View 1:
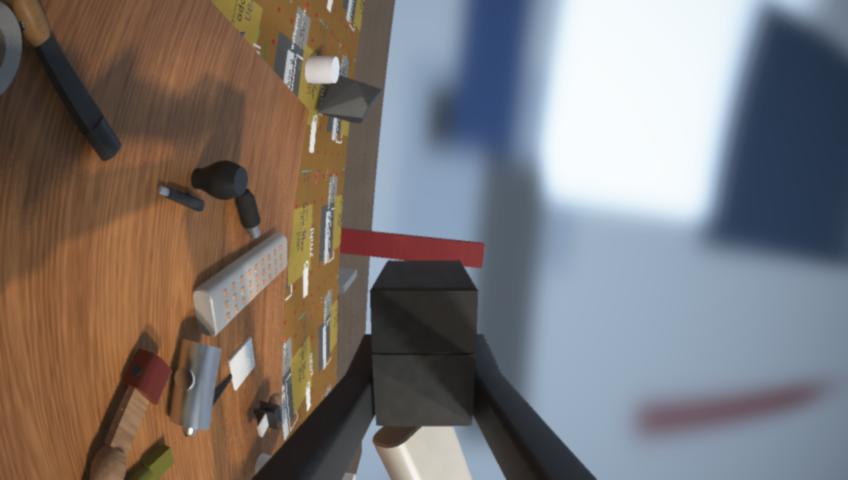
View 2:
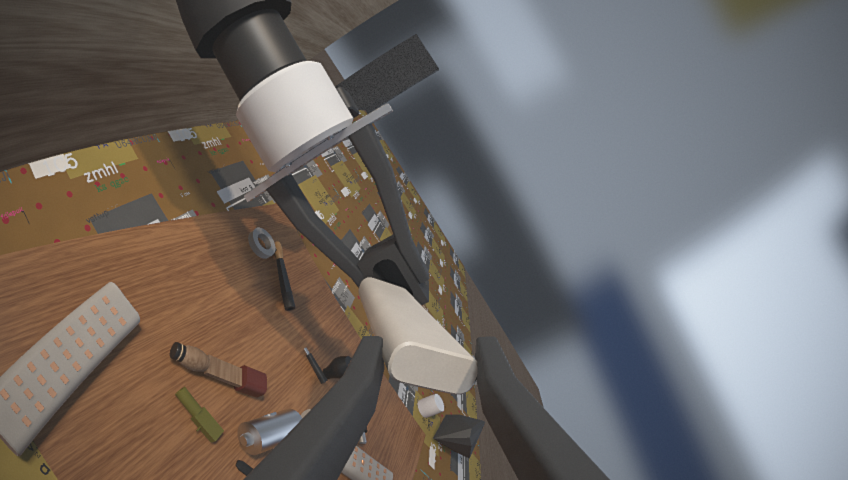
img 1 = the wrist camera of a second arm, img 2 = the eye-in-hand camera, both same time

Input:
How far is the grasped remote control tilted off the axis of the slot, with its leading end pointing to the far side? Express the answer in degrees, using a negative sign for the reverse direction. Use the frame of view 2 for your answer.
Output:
12
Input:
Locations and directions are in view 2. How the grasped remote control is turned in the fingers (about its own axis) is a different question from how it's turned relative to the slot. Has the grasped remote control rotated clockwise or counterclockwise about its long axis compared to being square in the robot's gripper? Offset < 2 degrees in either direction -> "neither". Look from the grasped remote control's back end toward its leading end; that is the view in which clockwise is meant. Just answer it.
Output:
Clockwise
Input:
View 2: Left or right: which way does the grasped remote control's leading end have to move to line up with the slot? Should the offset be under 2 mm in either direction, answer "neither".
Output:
Right
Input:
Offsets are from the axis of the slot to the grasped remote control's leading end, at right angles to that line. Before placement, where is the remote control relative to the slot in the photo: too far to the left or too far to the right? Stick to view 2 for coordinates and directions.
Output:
It's too far to the left.
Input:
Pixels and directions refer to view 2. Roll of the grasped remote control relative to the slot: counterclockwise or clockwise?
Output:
Counterclockwise
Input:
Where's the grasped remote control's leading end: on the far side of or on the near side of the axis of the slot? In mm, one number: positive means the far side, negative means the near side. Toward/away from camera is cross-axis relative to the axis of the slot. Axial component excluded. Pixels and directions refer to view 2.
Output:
4.4
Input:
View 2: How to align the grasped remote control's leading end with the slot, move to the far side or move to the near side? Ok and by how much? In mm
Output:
Near side, 4.4 mm
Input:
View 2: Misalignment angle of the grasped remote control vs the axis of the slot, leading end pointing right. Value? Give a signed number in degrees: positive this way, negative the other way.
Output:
-12
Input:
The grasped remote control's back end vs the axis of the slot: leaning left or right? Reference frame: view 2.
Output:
Right
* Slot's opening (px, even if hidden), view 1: (423, 390)
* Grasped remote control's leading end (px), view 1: (408, 418)
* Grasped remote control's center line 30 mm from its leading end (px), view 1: (430, 471)
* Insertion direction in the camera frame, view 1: [0.00, -0.99, -0.11]
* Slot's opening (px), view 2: (393, 283)
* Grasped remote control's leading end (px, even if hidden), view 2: (383, 293)
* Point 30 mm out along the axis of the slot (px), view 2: (388, 299)
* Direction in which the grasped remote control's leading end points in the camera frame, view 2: [-0.25, -0.08, 0.97]
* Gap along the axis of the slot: 13.0 mm
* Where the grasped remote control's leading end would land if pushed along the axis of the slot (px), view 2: (385, 287)
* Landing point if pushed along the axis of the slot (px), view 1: (408, 390)
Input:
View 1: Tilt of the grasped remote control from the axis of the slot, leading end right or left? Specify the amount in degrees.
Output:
Left, 17 degrees
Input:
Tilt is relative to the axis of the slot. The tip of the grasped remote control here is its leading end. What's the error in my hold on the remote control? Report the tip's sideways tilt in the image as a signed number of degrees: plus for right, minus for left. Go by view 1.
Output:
-17°
